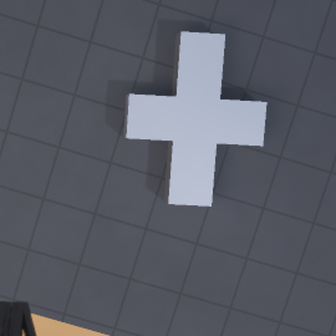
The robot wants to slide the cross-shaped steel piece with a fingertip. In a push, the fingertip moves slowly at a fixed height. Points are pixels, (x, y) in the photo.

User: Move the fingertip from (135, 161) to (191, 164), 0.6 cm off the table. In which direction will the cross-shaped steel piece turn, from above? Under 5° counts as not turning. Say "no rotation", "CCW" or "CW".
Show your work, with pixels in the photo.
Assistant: In the photo, it goes mostly right.
The center of mass is at (193, 120).
The push's line passes below the center of mass.
Pushing right, below the center of mass, turns it counterclockwise.
Answer: CCW
